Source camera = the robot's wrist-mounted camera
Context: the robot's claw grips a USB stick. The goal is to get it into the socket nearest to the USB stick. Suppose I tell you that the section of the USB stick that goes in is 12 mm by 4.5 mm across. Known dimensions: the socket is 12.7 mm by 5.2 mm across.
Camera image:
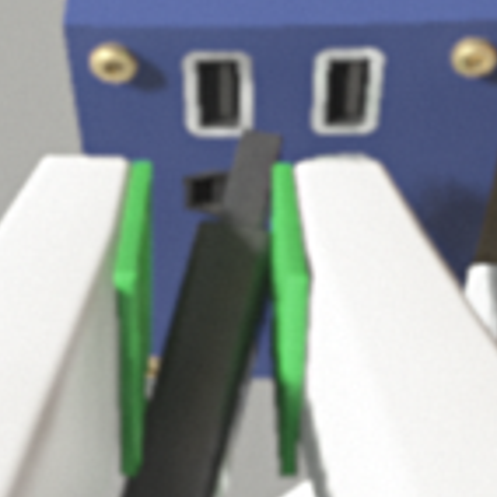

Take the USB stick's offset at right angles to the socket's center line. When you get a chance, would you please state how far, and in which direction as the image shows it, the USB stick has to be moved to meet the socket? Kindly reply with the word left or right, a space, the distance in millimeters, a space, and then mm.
left 4.9 mm
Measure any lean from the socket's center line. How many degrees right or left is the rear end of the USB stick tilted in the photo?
13° left.
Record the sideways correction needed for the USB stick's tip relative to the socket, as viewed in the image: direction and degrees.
Left, 13°
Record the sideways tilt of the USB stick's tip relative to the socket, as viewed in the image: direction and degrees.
Right, 13°
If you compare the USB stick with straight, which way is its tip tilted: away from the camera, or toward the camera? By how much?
Toward the camera, 8 degrees
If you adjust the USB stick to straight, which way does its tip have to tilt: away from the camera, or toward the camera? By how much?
Away from the camera, 8 degrees
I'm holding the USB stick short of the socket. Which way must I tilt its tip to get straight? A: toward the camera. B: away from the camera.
B
